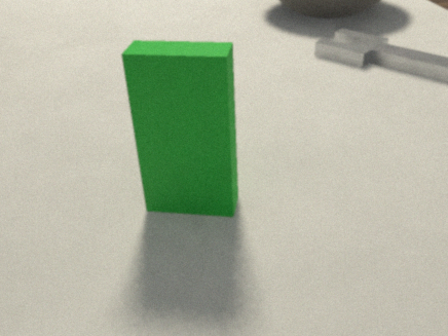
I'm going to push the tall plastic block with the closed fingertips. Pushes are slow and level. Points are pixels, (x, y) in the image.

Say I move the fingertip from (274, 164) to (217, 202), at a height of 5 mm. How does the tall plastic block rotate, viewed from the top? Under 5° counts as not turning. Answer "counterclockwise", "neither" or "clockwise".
clockwise
